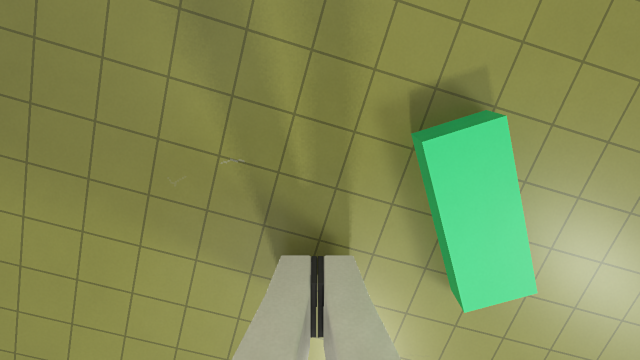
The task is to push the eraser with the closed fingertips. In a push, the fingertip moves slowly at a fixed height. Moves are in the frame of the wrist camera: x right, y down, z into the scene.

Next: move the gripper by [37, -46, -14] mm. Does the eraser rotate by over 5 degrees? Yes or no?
Yes

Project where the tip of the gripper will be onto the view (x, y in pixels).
[459, 118]
